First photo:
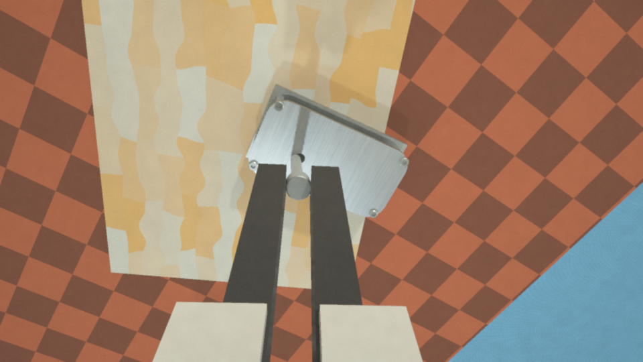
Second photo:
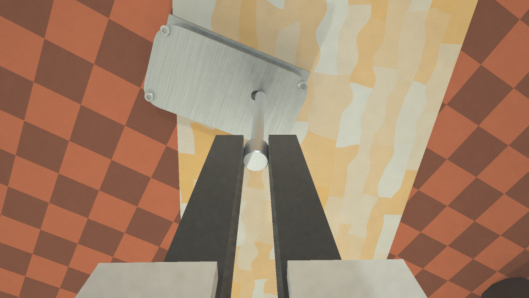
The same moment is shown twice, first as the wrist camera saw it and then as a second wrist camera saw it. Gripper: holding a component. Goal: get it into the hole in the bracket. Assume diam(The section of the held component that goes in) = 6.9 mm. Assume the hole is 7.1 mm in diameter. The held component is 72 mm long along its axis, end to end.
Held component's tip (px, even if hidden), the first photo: (295, 159)
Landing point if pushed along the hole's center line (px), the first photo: (295, 158)
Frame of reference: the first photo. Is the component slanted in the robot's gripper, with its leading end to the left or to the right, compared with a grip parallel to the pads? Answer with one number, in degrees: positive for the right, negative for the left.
-2
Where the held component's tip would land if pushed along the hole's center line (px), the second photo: (260, 95)
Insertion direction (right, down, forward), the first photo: [-0.05, -0.42, 0.91]
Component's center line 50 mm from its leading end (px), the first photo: (297, 177)
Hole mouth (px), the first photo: (299, 158)
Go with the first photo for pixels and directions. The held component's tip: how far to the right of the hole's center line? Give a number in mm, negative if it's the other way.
-2.9
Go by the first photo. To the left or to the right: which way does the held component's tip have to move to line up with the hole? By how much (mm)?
Right, 2.9 mm
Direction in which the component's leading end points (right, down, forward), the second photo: [0.02, -0.58, 0.81]
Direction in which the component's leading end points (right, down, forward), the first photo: [-0.09, -0.25, 0.96]
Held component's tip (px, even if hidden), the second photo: (260, 95)
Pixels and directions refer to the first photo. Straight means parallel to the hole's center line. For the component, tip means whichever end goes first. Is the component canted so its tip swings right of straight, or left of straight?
Left
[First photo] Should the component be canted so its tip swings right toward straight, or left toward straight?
Right
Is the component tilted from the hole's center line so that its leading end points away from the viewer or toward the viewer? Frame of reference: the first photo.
Away
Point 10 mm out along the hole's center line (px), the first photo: (299, 163)
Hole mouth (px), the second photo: (256, 95)
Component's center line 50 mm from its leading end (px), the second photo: (257, 136)
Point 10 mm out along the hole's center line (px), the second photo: (255, 99)
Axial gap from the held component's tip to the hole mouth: 1.6 mm
